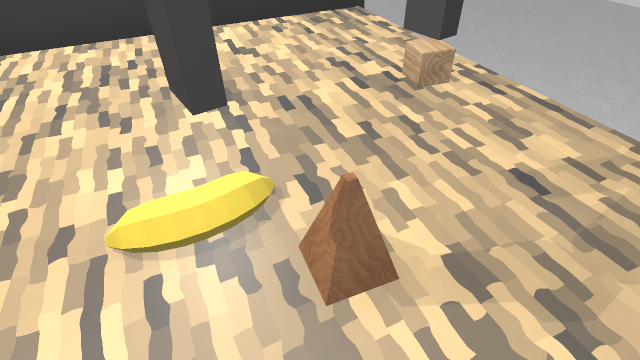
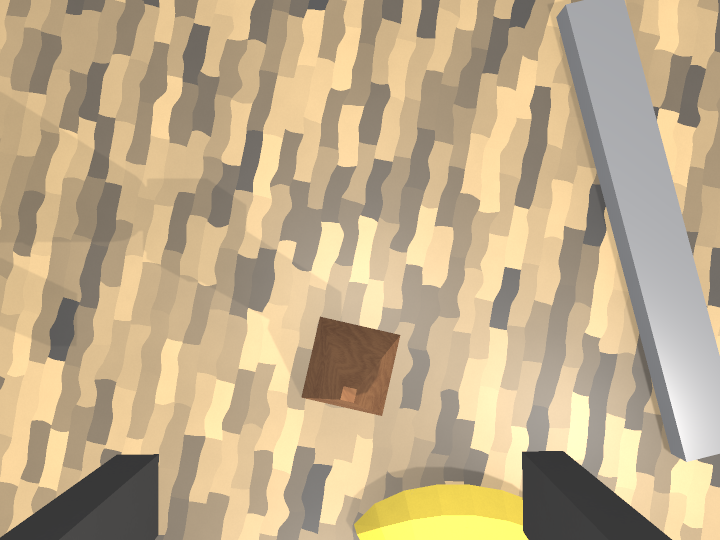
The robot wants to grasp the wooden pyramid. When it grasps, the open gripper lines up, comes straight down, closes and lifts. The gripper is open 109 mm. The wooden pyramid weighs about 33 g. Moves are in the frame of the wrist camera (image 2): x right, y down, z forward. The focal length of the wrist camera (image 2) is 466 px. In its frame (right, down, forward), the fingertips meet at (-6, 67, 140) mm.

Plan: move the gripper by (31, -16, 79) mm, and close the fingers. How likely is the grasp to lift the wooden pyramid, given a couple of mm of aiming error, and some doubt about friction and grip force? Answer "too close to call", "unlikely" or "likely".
likely
